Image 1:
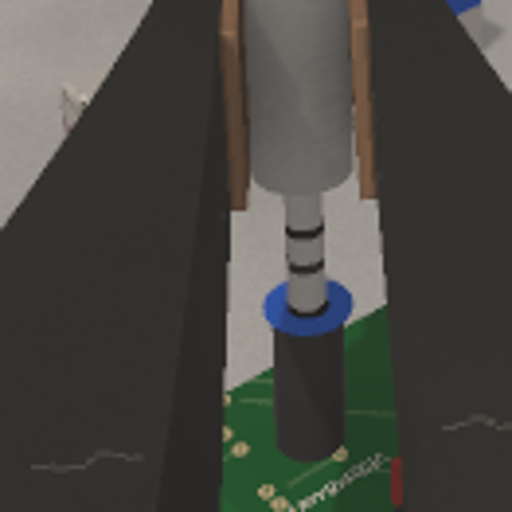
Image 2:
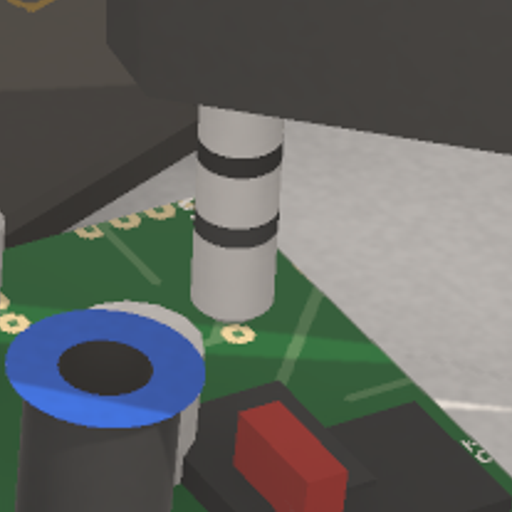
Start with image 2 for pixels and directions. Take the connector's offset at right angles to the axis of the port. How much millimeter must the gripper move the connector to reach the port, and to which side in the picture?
5.1 mm to the left
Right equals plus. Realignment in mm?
-5.1 mm
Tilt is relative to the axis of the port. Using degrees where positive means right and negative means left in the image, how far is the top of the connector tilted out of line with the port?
-3°
